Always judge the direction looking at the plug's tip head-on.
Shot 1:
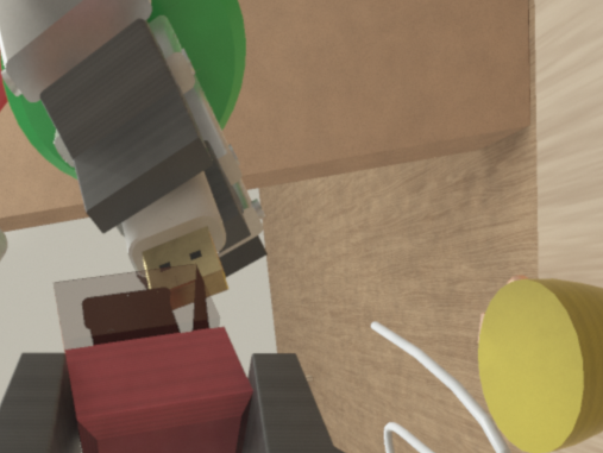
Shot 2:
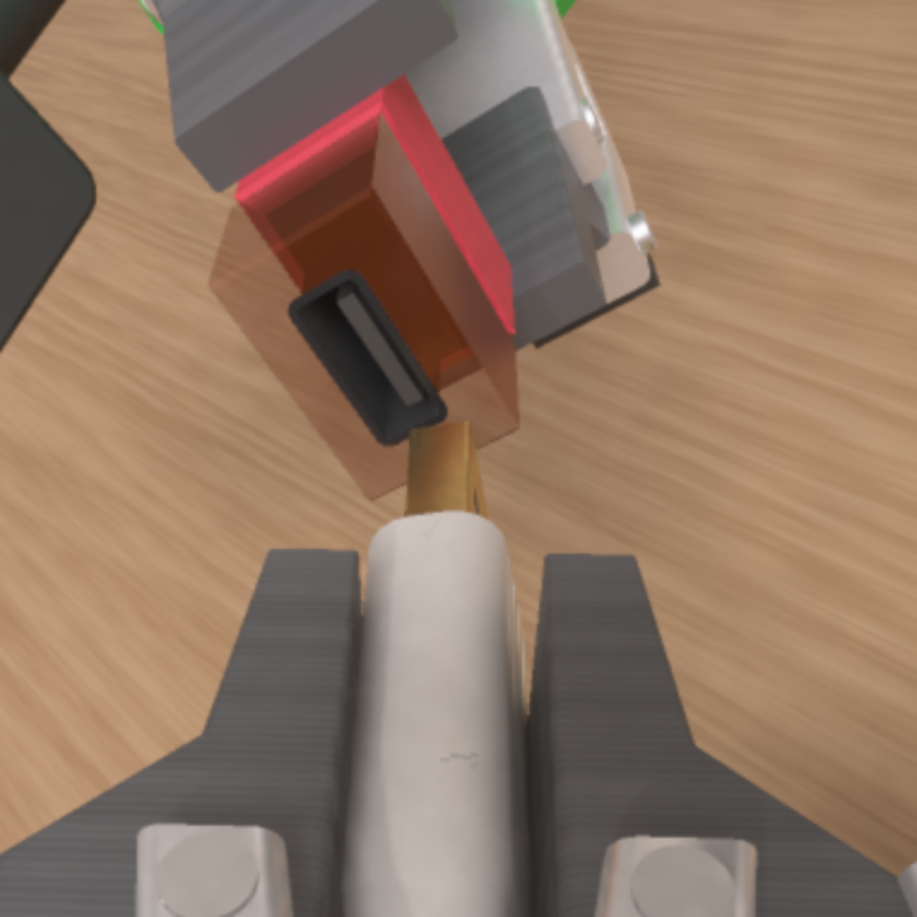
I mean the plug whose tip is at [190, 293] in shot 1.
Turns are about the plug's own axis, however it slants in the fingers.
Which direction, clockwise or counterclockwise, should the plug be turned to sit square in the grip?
Counterclockwise

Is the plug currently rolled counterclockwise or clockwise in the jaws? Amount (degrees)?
11° clockwise
